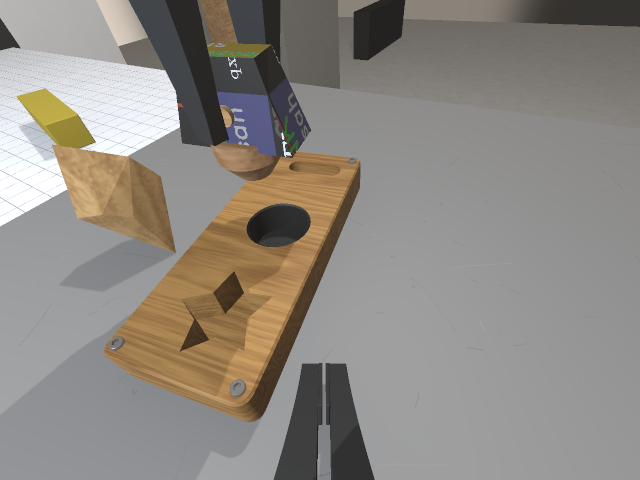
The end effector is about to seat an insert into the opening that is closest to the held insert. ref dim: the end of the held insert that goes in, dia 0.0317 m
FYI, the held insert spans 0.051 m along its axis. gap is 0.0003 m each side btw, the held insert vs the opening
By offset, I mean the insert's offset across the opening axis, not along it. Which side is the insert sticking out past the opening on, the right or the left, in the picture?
left
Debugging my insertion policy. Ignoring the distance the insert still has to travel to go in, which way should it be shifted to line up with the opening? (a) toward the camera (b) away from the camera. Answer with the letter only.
a
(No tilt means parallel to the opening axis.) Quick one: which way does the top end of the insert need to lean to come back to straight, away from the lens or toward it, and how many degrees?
Away from the lens, 2.7°
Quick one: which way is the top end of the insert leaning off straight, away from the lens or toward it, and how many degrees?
Toward the lens, 2.7°
